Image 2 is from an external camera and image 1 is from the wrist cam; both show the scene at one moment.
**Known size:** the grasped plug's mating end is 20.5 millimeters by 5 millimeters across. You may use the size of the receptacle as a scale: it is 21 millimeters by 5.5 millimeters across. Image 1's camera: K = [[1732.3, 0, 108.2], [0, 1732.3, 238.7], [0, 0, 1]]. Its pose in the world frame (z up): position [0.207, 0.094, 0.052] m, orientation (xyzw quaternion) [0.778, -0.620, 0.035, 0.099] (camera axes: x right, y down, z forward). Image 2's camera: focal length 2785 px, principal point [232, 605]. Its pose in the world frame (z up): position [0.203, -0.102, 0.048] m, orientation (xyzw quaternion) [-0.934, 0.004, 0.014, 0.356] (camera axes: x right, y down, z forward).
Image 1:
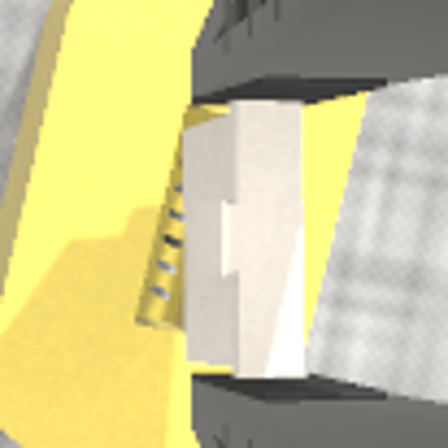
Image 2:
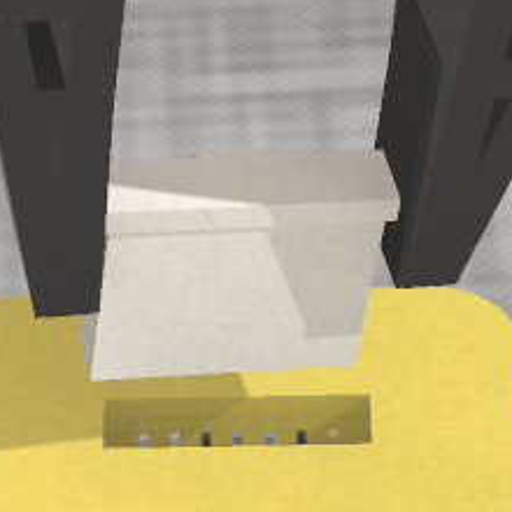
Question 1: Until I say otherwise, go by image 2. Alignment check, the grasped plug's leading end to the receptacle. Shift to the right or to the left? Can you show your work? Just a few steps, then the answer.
Leading end at [216, 352], receptacle at [237, 421]
Gap along the axis ≈ 7.9 mm
Pushed straight in, it lands at [219, 426]
Its miss has a component of 17.8 px to the left
Scale that way ≈ 12.74 px/mm
Offset = 17.8 / 12.74 = 1.4 mm
So: right
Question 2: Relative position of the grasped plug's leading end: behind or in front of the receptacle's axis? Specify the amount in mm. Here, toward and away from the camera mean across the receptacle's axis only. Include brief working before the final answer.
Image 2: leading end at [216, 352], receptacle at [237, 421]
Image 1: leading end at [210, 245], receptacle at [188, 220]
Let g be the gap along the axis, d the offset away from image 2's camera, and s the offset to the right in image 2
s ≈ -1.4 mm
In image 2 it looks 5.3 mm out along the axis: 0.71 g + 0.7 d = 5.3
In image 1 it looks 2.7 mm out along the axis: 0.24 g - 0.94 d - 0.22 s = 2.7
Solving: g = 8.0 mm, d = -0.5 mm
So: 0.5 mm in front
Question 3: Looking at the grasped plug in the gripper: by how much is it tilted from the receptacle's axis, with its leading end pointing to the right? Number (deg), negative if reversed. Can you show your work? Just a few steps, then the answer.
Leading end at [216, 352]
10 mm back along its center line: [232, 255]
If it were straight, that would be at [211, 253]
The difference has a component of 20.9 px to the right
At about 13.58 px/mm, that's 20.9 / 13.58 = 1.5 mm
Its tail end leans asin(1.5 / 10) = 9° that way, so its leading end points to the left
So: -9
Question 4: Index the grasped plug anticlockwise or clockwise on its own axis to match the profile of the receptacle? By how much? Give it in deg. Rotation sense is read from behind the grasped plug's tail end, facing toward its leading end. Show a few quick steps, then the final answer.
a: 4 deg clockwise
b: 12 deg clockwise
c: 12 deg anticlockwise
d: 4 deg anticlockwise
Across its leading end, its midline runs from [84, 360] to [345, 345]
Matched to the receptacle, that would run from [82, 339] to [348, 365]
So it's rolled about 12° anticlockwise
So: b
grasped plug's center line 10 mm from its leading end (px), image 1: [243, 241]
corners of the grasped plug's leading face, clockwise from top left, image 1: [182, 130], [235, 131], [238, 360], [184, 361]
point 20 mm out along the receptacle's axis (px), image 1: [242, 244]
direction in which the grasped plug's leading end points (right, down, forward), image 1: [-0.22, 0.04, 0.97]
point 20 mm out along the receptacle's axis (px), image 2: [229, 225]
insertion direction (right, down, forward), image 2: [0.03, 0.67, 0.75]
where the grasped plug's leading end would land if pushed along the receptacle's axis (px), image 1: [190, 236]
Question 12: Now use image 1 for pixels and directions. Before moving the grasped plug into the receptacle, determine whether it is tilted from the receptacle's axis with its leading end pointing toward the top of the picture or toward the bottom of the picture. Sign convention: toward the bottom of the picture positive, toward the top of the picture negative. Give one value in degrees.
8
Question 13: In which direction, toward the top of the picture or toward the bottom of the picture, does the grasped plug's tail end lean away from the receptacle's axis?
up
